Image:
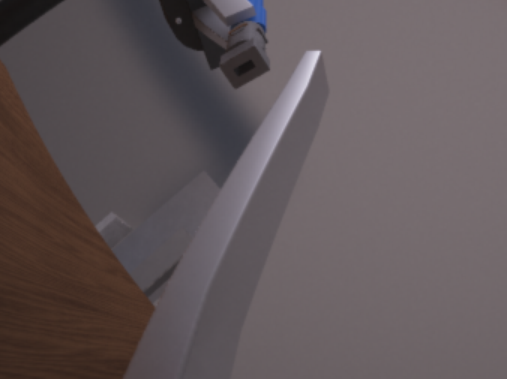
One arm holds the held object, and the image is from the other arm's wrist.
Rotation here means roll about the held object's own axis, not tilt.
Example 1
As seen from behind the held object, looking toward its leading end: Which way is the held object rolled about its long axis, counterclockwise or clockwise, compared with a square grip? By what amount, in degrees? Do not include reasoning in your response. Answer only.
clockwise, 14°
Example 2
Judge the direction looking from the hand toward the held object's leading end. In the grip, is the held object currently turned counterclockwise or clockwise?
clockwise
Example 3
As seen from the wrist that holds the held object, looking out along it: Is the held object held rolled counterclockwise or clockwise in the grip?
clockwise
